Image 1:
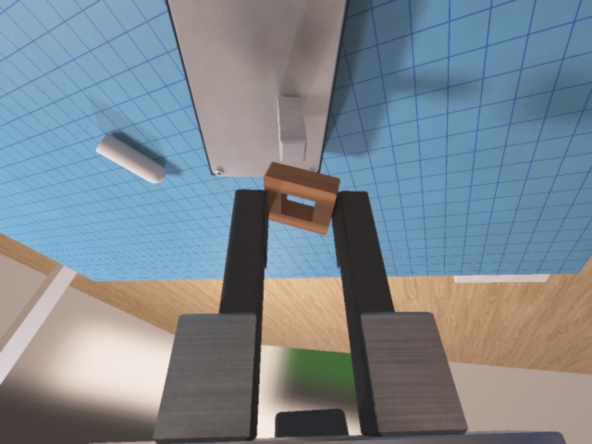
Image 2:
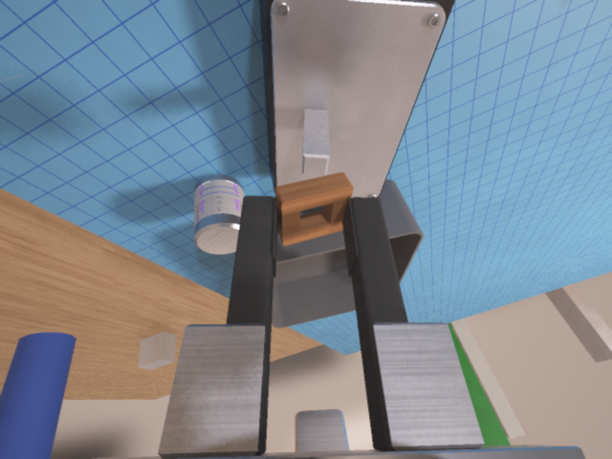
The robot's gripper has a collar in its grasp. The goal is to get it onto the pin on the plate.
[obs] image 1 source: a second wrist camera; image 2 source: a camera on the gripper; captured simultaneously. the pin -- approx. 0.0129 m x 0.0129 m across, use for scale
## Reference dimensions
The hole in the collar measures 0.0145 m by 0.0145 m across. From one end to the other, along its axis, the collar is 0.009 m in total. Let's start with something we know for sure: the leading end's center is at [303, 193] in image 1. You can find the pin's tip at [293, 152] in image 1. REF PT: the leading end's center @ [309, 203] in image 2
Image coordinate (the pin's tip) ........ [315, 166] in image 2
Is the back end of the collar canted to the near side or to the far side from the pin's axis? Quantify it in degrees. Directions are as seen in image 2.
far side, 0.6°
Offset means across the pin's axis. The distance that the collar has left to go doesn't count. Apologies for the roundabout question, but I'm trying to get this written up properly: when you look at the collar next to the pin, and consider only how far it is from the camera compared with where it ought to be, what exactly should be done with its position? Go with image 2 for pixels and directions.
Move it farther from the camera
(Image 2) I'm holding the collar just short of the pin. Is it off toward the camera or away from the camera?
It's off toward the camera.
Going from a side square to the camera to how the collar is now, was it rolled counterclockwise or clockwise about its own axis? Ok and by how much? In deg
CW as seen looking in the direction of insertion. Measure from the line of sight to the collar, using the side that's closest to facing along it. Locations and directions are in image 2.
clockwise, 19.4°
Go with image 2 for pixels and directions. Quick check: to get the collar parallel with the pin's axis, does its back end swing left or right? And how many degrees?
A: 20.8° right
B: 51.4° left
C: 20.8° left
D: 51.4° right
C
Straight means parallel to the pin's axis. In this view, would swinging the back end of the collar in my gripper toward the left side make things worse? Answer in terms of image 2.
No
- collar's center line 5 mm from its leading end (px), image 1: [299, 201]
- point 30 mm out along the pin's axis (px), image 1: [297, 198]
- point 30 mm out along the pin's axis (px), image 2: [315, 213]
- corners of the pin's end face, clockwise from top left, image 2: [304, 156], [327, 158], [324, 174], [303, 173]
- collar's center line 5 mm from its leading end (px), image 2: [312, 211]
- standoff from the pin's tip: 25.5 mm
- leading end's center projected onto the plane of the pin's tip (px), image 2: [309, 163]
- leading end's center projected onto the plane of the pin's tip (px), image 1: [298, 154]
